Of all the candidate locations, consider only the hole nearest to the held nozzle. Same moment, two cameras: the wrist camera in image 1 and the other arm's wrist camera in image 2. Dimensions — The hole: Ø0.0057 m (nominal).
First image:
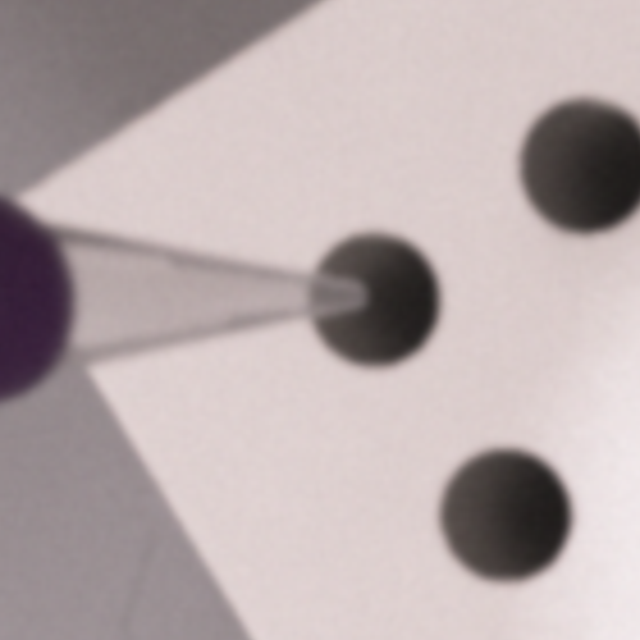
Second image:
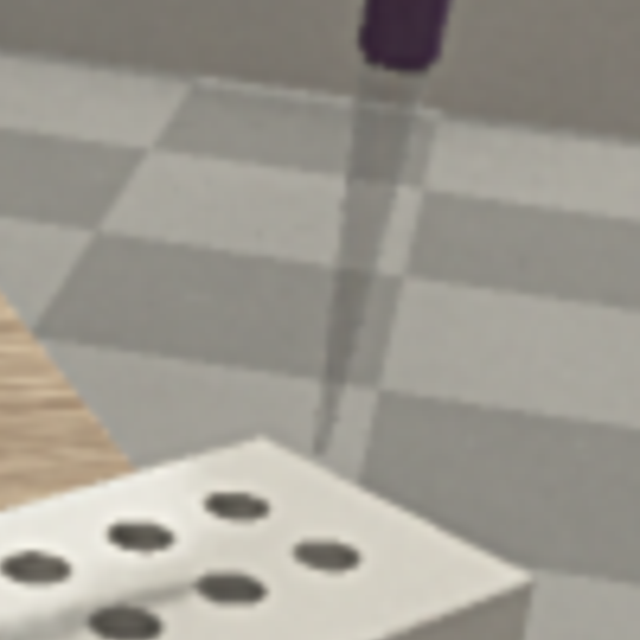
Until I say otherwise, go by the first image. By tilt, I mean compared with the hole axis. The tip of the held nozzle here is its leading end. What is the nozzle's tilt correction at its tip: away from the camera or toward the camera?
The tip needs 4° away from the camera.
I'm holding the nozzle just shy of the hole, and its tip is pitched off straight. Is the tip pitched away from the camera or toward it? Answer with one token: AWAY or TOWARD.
TOWARD
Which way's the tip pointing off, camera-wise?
Toward the camera.
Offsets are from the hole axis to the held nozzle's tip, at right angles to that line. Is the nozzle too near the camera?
Yes
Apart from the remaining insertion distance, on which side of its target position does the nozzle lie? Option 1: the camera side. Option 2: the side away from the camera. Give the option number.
1
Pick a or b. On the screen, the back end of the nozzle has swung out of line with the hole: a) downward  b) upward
a
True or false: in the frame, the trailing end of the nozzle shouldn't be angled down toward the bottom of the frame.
True
